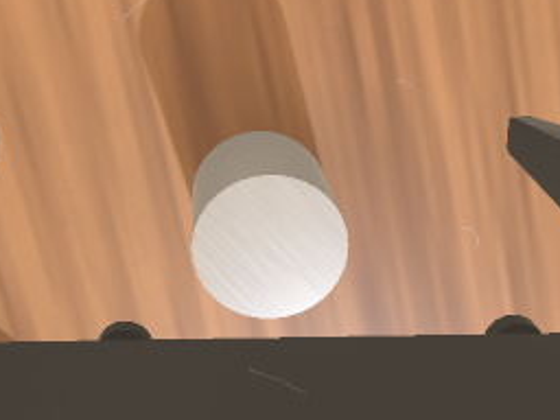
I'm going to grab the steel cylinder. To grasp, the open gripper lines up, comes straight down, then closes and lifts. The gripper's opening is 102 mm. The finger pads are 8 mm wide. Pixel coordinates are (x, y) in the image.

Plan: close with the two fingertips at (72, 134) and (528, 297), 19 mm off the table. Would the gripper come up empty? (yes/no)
no
